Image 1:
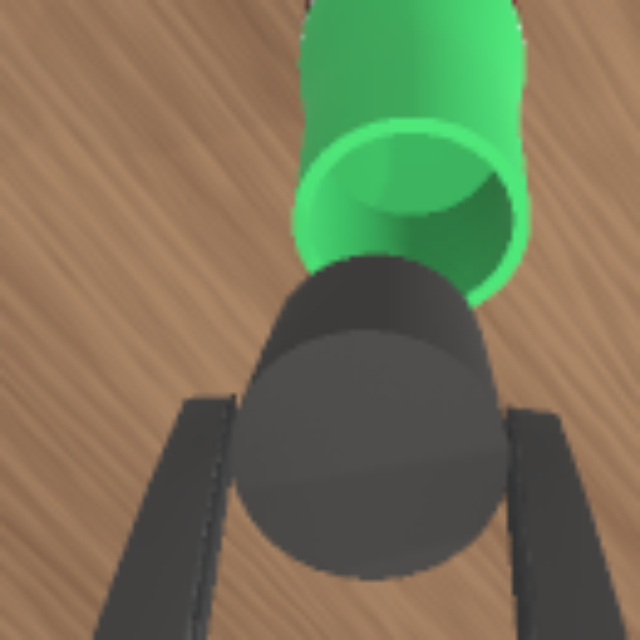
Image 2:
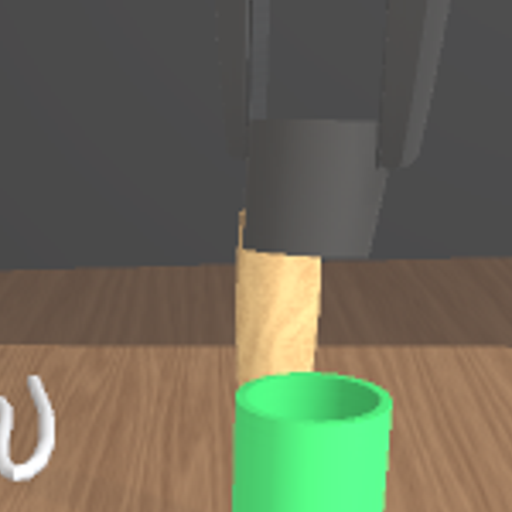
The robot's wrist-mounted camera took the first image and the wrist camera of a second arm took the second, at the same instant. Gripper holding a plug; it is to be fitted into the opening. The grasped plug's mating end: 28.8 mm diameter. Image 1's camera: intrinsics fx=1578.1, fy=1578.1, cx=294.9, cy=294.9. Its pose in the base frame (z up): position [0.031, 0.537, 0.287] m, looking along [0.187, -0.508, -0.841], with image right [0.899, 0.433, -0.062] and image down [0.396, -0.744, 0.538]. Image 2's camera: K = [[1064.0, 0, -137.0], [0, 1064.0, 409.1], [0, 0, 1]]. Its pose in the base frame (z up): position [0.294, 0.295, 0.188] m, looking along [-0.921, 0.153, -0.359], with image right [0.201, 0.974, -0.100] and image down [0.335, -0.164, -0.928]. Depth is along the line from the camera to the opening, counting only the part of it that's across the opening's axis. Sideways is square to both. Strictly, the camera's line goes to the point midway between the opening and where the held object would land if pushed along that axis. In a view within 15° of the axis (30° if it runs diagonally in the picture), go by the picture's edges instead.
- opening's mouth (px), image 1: (410, 224)
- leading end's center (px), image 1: (377, 353)
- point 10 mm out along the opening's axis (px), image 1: (410, 260)
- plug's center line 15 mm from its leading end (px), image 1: (372, 405)
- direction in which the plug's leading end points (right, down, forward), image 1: [0.08, -0.37, 0.93]
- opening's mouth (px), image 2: (311, 397)
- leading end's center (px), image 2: (304, 252)
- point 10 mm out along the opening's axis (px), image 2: (313, 356)
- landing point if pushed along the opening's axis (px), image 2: (297, 392)
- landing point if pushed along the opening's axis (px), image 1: (381, 218)
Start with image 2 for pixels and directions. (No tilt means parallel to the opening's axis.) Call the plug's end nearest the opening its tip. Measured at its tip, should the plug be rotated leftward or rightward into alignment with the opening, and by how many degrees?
Rightward, 4°
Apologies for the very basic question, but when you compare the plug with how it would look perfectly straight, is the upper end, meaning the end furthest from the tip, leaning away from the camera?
Yes
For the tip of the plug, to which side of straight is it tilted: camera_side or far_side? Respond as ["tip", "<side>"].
["tip", "camera_side"]
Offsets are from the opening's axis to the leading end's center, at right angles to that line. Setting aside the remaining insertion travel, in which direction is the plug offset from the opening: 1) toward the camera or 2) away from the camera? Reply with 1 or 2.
2
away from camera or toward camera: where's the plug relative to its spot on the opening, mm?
away from camera, 3 mm
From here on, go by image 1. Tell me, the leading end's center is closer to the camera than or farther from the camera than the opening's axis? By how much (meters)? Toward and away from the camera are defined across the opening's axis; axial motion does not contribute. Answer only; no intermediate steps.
0.001 m closer
